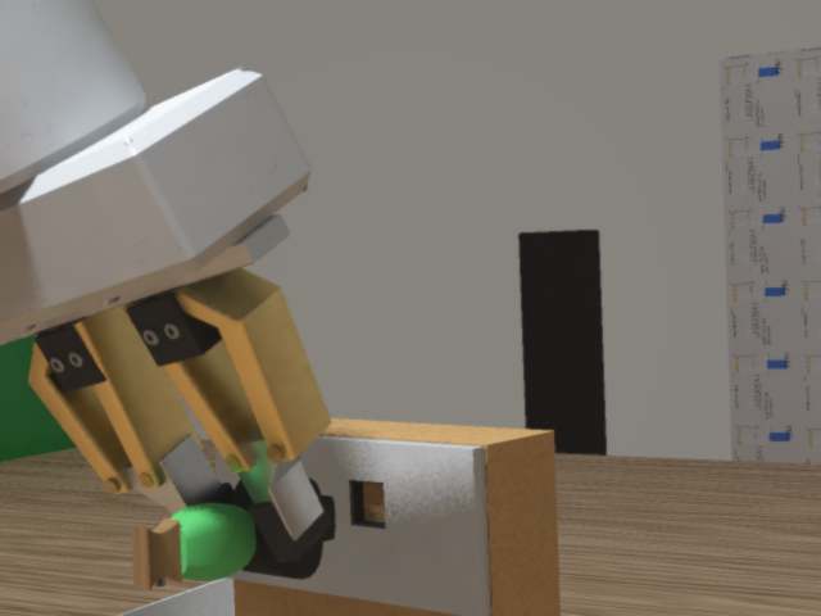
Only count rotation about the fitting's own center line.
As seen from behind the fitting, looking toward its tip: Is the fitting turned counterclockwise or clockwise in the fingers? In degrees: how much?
11° clockwise

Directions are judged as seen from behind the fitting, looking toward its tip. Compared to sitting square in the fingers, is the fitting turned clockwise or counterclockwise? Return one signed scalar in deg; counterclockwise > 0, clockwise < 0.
-11
